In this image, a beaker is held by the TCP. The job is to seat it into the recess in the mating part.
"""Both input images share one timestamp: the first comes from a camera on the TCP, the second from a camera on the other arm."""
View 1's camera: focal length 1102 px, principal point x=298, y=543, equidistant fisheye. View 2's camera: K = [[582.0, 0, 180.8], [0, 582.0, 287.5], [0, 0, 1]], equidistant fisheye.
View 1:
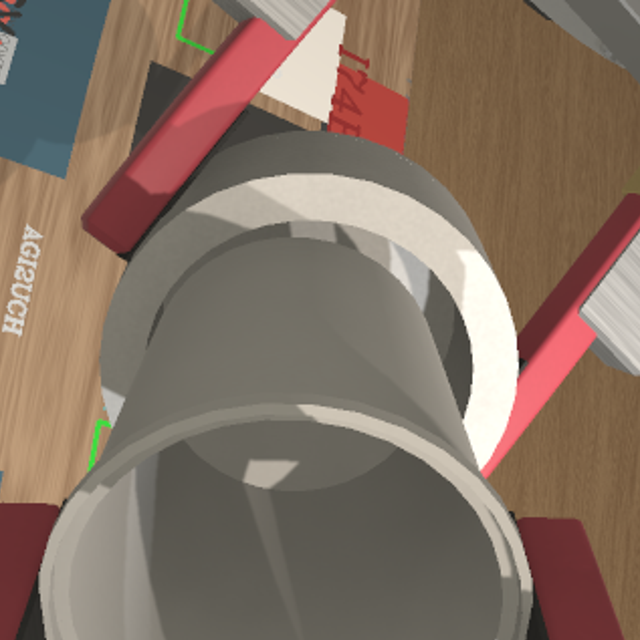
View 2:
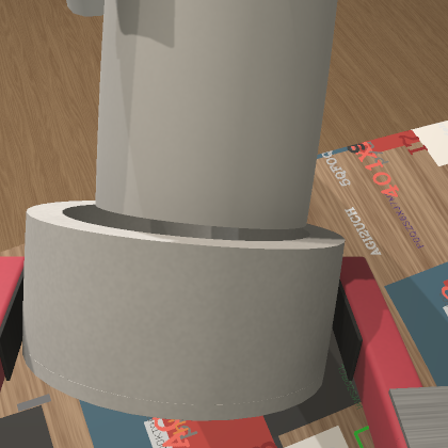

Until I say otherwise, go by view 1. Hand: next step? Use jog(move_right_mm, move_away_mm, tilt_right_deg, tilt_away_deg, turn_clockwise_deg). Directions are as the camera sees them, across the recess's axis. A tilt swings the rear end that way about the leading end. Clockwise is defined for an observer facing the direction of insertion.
jog(2.1, 1.4, 0, 0, 0)
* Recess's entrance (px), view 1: x=308, y=377
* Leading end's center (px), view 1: x=293, y=372
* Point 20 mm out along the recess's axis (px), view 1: x=308, y=449
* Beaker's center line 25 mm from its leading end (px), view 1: x=290, y=465
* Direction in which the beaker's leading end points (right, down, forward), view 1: [0.01, -0.56, 0.83]
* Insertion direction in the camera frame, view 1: [0.01, -0.56, 0.83]
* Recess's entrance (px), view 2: x=186, y=219
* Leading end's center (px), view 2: x=201, y=212
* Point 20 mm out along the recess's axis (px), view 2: x=196, y=107
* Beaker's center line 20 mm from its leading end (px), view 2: x=211, y=100
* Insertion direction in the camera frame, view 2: [-0.09, 0.97, 0.23]
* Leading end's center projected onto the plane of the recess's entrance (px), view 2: x=200, y=220
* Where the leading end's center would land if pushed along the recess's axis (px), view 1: x=293, y=367
